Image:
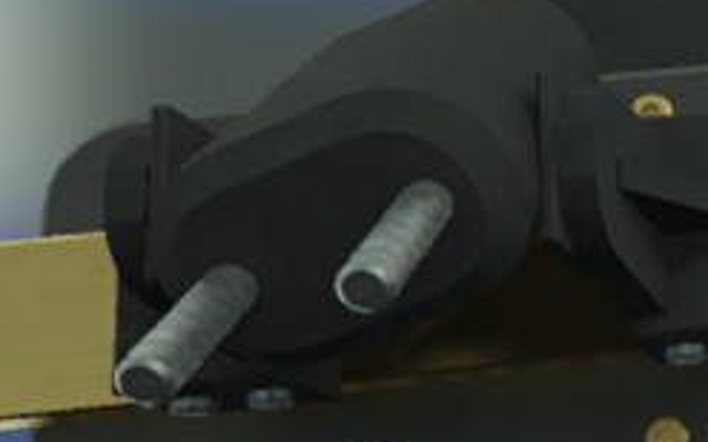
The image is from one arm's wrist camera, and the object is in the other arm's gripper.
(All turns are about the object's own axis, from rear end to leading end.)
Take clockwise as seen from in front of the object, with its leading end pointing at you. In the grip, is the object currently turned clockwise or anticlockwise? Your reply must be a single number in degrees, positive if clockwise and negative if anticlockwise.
-19
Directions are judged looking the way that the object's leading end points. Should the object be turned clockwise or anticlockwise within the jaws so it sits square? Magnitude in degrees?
19° anticlockwise
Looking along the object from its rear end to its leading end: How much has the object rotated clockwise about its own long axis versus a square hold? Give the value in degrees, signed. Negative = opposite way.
19
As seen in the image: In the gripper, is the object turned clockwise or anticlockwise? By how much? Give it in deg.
19° anticlockwise
